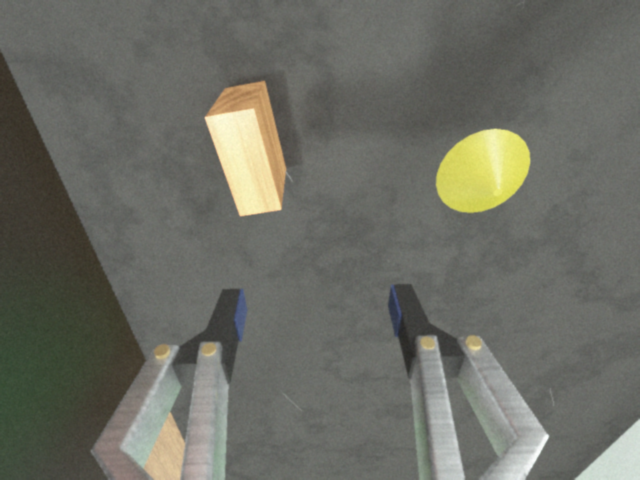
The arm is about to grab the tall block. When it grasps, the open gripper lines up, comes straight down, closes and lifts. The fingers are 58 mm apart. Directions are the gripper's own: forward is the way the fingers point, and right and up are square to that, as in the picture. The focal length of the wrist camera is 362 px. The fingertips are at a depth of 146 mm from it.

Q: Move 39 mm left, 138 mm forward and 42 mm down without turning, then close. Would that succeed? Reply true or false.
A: false

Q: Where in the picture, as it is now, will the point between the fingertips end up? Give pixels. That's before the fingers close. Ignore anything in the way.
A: (264, 207)

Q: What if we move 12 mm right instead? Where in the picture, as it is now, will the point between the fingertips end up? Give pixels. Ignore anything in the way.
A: (347, 295)

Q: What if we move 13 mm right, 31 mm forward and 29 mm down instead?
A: (342, 291)

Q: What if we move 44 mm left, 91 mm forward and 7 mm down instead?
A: (243, 199)

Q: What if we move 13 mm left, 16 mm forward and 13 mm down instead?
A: (288, 292)

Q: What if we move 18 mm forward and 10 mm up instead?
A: (316, 250)

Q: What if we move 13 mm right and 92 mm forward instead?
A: (336, 186)

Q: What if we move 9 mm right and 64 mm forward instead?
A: (330, 211)
